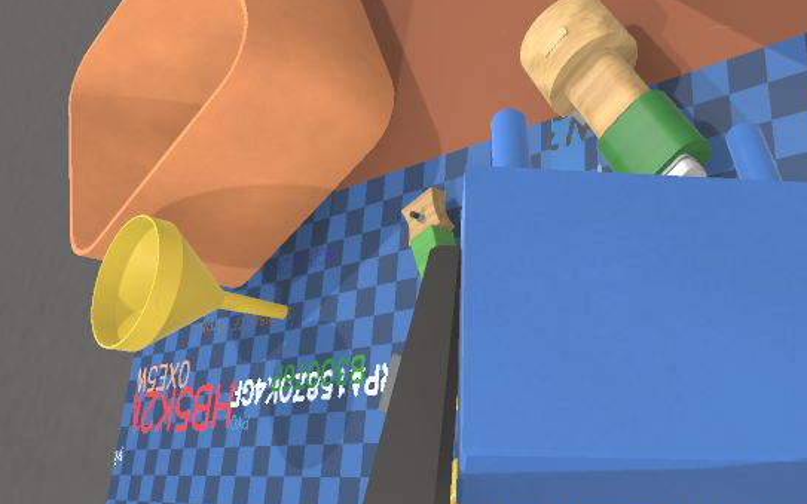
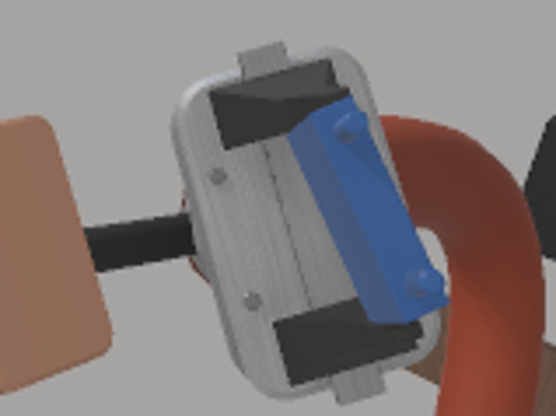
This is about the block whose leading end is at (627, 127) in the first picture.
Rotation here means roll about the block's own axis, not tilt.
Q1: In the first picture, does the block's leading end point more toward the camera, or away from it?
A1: away

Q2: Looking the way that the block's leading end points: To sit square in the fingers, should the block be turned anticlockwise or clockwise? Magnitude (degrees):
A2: 7.8 deg anticlockwise
